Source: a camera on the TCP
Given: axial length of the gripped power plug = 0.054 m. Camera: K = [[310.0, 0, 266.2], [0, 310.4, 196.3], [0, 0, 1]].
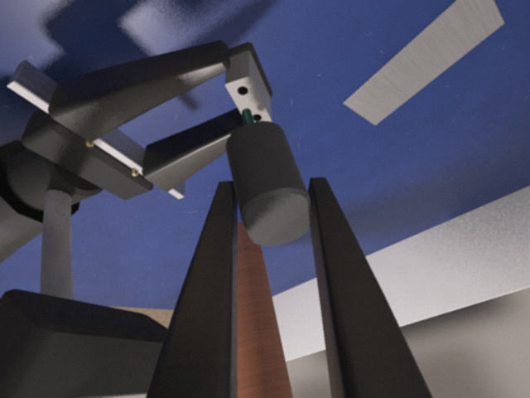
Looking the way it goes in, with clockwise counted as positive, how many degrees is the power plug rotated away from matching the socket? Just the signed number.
+11
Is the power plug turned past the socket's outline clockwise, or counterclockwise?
clockwise
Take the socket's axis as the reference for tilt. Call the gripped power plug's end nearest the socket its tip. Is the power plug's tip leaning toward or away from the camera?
It's leaning away from the camera.
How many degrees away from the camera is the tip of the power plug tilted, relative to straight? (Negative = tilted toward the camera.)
4°
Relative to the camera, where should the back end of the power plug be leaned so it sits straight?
Away from the camera
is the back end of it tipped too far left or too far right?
right
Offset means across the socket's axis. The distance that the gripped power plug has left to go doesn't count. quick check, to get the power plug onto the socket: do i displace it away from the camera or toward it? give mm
away from the camera, 1.6 mm
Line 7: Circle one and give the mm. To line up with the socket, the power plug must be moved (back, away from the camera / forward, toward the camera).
Back, away from the camera, 1.6 mm
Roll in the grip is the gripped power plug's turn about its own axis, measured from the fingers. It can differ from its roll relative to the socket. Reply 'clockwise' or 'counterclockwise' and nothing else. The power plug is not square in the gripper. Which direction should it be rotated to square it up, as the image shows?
clockwise
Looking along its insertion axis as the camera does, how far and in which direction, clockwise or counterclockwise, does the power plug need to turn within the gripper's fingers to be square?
It needs to turn 9° clockwise in the fingers.
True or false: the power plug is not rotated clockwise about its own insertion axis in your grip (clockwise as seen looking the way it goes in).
True
